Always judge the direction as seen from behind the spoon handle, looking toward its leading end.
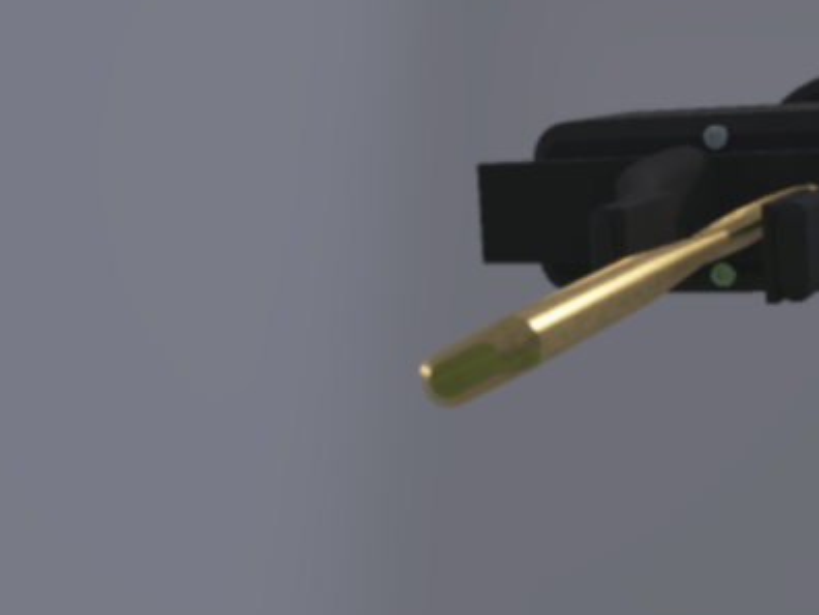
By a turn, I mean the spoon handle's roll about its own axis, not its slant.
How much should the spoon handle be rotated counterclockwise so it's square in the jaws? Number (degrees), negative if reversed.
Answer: 25
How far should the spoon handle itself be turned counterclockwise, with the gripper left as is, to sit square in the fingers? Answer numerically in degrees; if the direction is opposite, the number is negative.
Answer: 25
